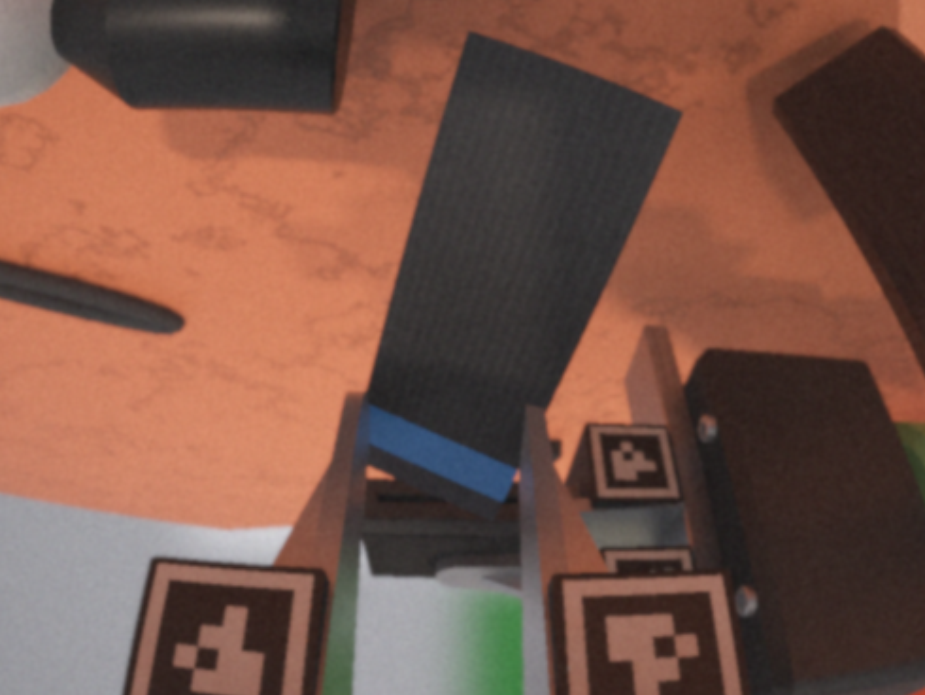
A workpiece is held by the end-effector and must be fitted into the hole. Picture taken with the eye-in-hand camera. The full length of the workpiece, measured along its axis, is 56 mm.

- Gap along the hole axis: 13.2 mm
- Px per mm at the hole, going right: 6.4
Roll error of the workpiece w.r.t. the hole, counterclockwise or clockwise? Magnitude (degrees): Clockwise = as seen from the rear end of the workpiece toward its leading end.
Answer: Clockwise, 19.1°
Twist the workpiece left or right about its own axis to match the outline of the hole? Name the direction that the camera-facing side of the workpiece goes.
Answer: Right
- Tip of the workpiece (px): (420,488)
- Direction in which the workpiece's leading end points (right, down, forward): [-0.28, 0.75, 0.60]
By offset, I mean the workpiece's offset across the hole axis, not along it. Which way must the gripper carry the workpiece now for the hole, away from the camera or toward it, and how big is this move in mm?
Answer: Away from the camera, 5.8 mm.
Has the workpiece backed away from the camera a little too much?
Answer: No
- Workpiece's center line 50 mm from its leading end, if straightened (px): (406,149)
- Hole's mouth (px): (447,499)
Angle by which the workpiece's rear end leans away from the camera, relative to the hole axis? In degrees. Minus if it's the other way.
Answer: 12.8
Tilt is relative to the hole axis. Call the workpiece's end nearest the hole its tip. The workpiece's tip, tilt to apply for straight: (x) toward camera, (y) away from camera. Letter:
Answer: y
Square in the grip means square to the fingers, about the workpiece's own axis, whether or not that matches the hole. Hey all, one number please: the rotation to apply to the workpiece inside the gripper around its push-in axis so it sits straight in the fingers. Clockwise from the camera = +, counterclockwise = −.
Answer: -17.4°
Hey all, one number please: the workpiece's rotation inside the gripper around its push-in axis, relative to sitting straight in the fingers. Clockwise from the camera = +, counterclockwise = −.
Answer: 17.4°
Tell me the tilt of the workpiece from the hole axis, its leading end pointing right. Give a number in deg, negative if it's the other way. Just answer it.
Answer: -15.5
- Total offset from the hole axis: 6.9 mm
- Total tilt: 20.0°
